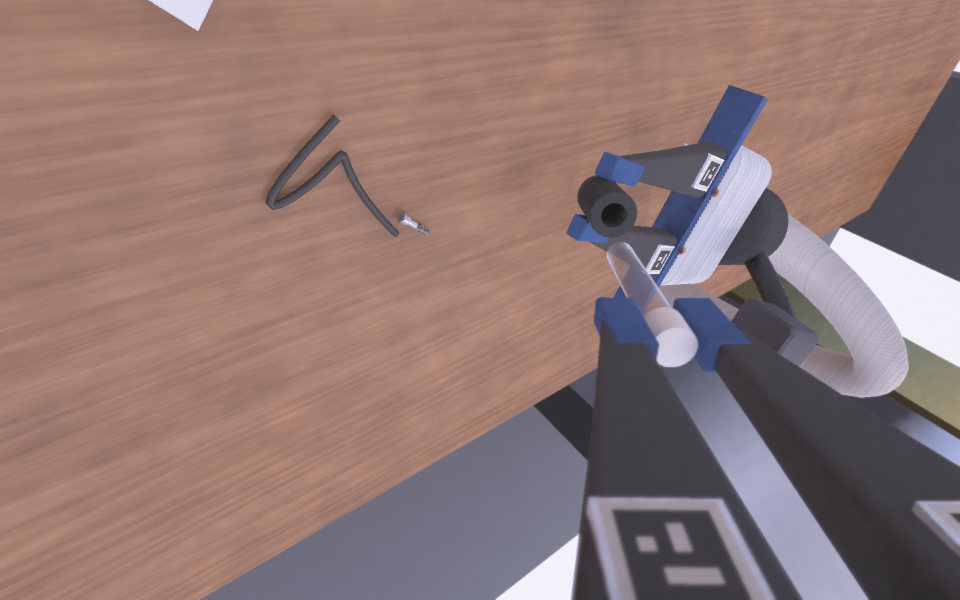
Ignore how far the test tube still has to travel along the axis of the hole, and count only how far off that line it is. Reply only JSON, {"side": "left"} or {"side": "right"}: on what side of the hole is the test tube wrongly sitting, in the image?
{"side": "left"}

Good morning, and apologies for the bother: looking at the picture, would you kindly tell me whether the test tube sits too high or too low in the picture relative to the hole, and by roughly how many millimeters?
Too low, by 5 mm

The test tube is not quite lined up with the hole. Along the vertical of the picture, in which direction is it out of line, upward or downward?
Downward
